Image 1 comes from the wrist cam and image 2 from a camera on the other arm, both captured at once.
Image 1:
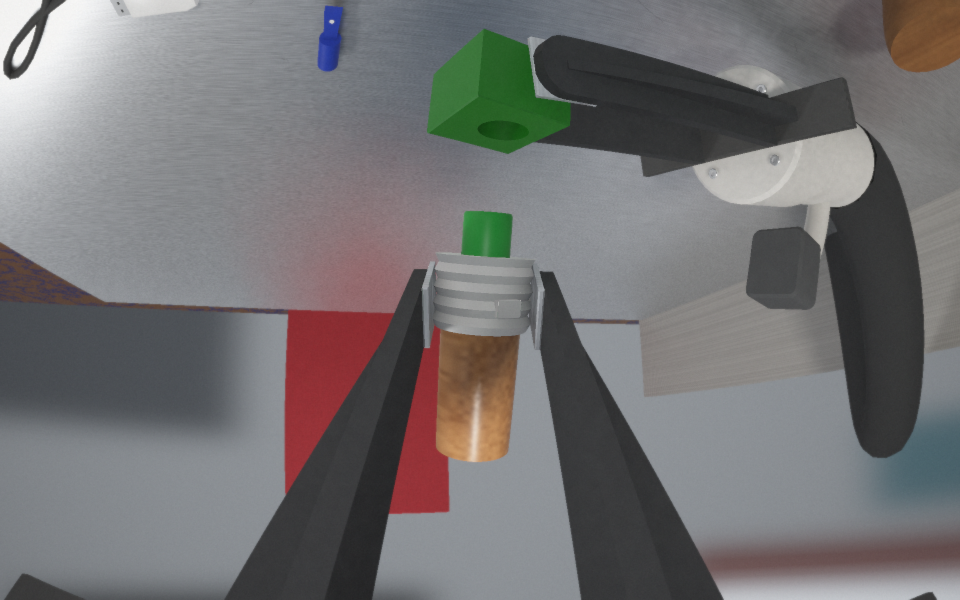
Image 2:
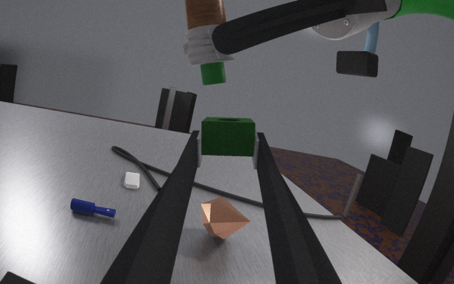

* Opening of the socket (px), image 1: [503, 130]
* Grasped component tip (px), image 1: [488, 212]
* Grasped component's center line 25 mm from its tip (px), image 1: [482, 297]
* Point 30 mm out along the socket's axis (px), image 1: [495, 233]
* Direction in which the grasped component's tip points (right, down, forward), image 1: [0.07, -0.99, -0.11]
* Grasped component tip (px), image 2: [214, 83]
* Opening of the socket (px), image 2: [229, 119]
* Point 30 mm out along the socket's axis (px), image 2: [230, 72]
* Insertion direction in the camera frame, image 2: [-0.03, 0.98, 0.19]
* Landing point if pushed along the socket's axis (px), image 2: [213, 119]
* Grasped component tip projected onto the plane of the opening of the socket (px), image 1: [493, 142]
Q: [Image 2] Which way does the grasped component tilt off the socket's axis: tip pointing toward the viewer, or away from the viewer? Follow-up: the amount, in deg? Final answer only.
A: 5 deg away
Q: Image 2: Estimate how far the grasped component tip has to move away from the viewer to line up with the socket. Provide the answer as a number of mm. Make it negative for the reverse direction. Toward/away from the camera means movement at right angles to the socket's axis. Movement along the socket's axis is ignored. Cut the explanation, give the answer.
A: 2.3
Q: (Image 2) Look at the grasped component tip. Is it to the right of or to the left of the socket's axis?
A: Left
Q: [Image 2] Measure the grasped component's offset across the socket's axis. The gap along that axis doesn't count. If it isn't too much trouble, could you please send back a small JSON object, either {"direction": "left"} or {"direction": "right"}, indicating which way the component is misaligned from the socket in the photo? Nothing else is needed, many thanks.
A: {"direction": "left"}
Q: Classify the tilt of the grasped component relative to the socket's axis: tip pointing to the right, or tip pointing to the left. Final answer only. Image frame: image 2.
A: Right
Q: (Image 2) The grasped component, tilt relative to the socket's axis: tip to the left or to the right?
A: Right
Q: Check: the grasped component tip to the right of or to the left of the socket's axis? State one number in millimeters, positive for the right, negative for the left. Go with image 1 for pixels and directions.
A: -2.5
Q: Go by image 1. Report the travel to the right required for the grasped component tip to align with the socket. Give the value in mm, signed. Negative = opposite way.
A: 2.5
